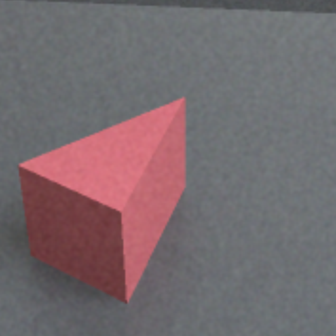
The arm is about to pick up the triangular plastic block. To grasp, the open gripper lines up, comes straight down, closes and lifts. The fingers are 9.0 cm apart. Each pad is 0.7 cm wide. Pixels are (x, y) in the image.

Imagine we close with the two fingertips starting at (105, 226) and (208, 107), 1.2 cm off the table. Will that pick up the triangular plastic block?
No
